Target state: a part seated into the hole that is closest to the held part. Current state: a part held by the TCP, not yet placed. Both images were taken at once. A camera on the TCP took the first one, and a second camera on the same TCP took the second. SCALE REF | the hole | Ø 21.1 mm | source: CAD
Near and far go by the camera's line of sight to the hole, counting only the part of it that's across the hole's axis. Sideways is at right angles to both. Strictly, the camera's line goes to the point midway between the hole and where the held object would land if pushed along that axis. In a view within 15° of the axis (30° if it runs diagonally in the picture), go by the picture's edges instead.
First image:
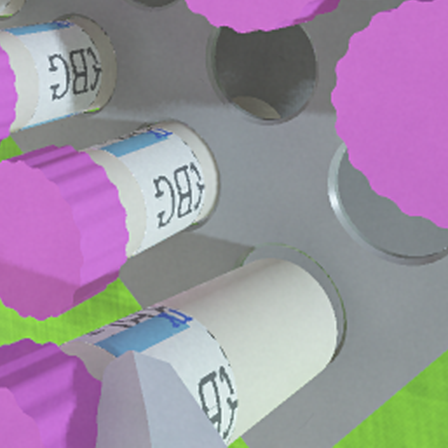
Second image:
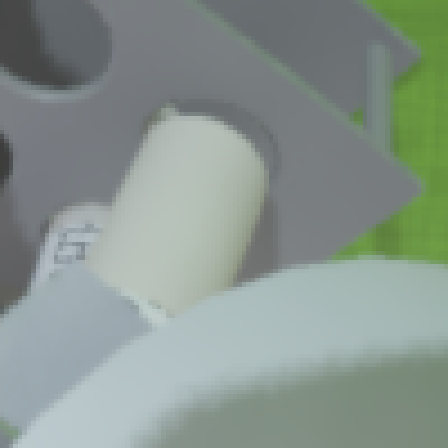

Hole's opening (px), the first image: [284, 306]
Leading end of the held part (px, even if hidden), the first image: [282, 317]
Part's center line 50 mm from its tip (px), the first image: [124, 411]
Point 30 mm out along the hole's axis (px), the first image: [198, 377]
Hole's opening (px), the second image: [208, 155]
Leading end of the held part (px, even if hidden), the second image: [205, 166]
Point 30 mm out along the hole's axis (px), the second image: [180, 297]
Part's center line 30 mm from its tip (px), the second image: [146, 301]
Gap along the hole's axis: 4 mm
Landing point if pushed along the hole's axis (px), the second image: [208, 149]
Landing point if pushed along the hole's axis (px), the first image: [292, 308]
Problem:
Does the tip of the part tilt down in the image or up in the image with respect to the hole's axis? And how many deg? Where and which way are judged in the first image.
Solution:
Down, 4 degrees
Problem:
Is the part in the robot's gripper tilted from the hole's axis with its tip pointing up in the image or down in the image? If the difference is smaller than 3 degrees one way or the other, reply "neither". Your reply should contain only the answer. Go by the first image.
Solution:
Down
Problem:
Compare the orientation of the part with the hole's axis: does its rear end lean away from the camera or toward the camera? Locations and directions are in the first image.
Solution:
Toward
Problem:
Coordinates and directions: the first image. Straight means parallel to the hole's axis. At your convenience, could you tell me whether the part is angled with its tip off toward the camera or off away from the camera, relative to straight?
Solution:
Away
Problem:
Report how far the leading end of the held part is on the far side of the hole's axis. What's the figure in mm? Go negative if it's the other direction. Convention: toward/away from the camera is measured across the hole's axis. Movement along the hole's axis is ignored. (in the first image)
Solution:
-1
